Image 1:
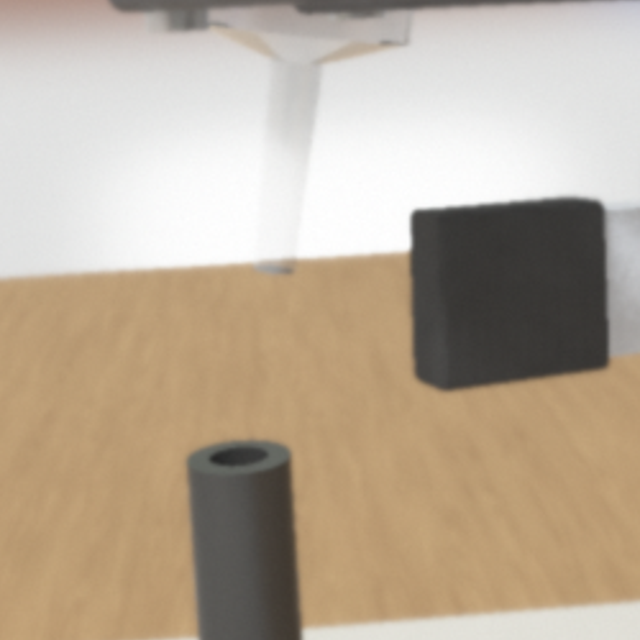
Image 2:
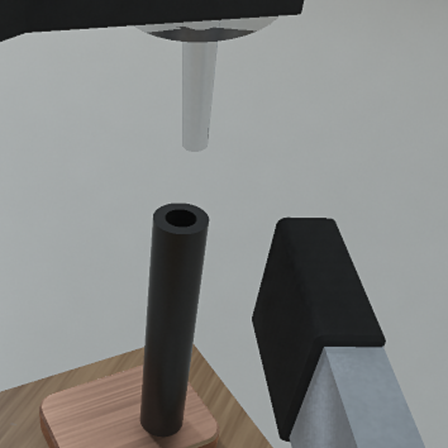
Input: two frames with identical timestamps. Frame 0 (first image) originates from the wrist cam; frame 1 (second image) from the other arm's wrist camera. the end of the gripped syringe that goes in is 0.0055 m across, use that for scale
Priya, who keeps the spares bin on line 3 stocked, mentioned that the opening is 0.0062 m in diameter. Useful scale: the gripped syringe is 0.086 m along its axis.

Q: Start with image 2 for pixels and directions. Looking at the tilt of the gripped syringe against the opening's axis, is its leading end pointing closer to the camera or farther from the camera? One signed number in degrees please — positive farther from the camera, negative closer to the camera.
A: 9
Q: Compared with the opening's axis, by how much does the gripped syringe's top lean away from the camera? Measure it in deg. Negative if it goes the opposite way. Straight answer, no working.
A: -9
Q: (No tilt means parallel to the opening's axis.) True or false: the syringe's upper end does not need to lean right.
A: false
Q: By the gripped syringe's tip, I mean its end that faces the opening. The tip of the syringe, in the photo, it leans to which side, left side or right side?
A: right
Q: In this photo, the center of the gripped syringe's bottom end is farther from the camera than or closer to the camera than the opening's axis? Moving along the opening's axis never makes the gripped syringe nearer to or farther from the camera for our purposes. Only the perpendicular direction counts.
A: Closer
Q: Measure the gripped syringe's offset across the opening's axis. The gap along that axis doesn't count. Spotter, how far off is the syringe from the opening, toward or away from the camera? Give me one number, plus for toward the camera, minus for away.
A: +5.2 mm
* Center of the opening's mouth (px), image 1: (238, 456)
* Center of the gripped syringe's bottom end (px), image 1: (273, 269)
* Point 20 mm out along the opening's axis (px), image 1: (226, 264)
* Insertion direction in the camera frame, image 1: [0.06, 1.00, 0.04]
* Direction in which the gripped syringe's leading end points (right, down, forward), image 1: [-0.11, 0.99, 0.04]
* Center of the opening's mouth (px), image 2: (181, 218)
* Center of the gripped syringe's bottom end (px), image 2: (194, 143)
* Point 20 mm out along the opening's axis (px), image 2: (190, 122)
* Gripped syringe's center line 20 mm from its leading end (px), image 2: (200, 32)
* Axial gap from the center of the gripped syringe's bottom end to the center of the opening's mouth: 18.7 mm
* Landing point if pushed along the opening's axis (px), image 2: (185, 234)
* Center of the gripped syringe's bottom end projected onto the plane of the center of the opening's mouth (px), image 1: (285, 446)
